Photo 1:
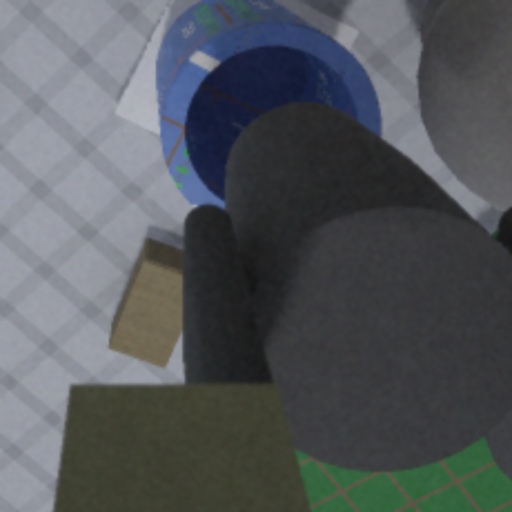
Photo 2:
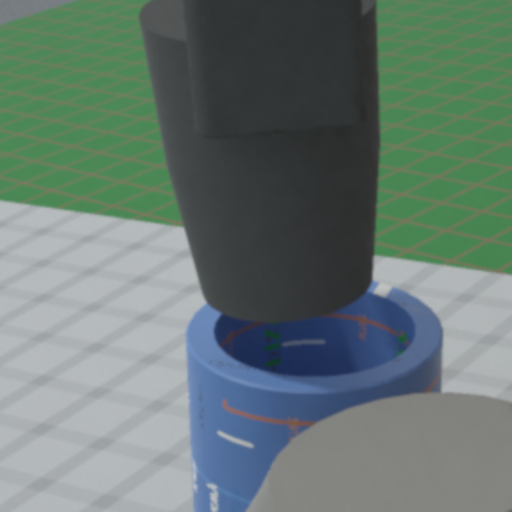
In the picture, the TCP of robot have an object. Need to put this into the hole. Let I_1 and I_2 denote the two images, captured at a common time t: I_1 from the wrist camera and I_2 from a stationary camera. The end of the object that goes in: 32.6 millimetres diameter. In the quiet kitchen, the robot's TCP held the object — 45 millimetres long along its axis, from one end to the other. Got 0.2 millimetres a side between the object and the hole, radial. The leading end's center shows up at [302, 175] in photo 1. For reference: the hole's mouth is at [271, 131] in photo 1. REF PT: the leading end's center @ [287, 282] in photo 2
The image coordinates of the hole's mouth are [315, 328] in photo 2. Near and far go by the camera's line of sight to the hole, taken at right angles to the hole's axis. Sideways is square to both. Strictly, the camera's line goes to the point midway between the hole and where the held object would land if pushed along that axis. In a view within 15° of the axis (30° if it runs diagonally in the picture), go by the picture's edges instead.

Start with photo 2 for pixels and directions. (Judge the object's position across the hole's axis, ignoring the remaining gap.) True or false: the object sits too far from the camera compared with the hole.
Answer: False
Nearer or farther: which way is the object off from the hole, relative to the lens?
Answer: Nearer
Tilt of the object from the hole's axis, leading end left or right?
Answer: right
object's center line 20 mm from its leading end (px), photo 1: [331, 233]
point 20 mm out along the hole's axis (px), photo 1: [293, 167]
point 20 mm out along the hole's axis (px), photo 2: [314, 216]
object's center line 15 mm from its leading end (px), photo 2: [278, 195]
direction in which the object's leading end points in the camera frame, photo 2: [0.05, 0.89, 0.46]
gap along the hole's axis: 10.5 mm
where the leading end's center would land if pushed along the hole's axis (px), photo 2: [288, 340]
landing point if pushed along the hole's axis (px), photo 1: [290, 155]
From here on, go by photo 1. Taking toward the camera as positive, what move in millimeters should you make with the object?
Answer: 6.0 mm
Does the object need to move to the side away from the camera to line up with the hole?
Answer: No
